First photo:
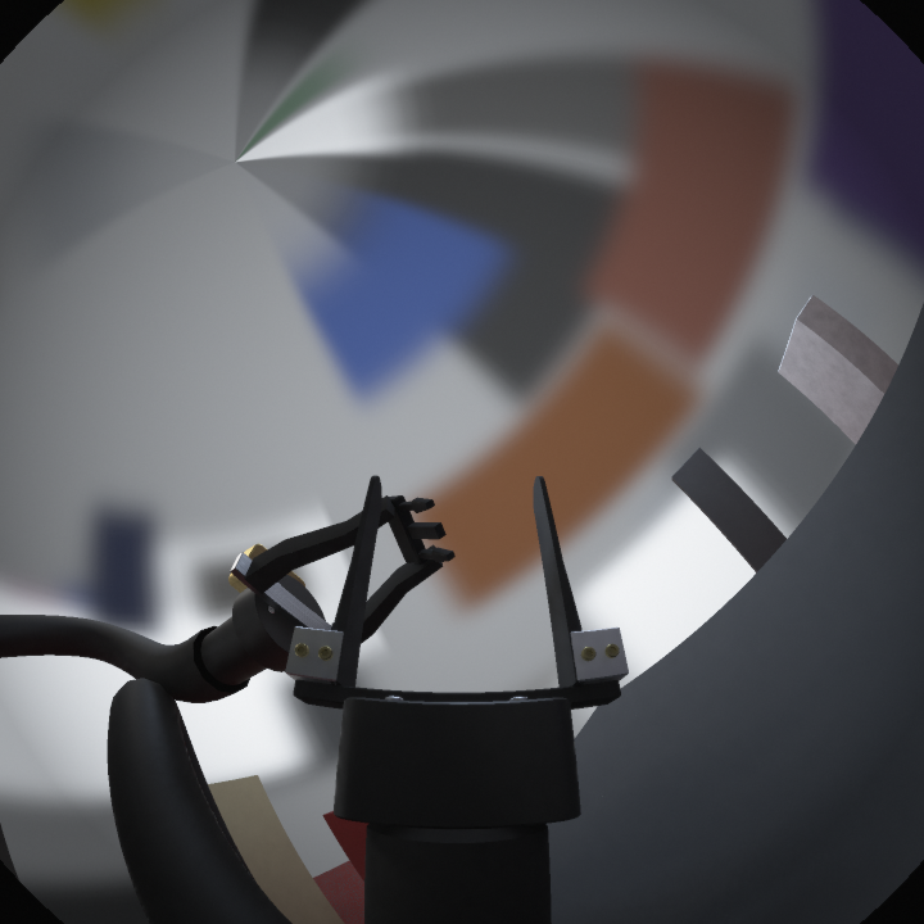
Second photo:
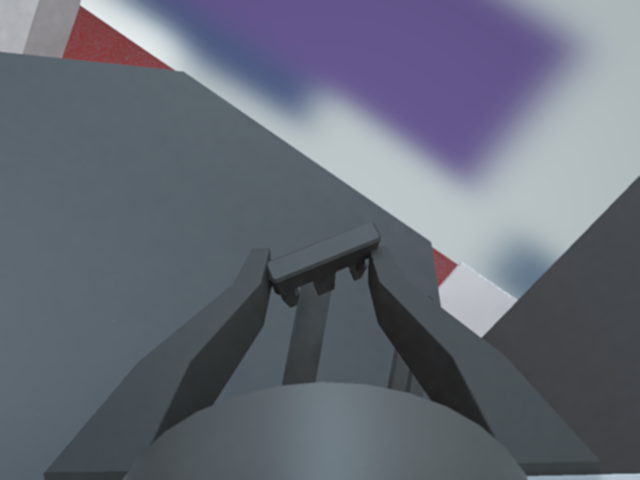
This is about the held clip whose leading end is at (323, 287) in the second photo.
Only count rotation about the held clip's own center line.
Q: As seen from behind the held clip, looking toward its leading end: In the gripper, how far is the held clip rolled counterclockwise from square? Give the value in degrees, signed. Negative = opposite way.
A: 22.5
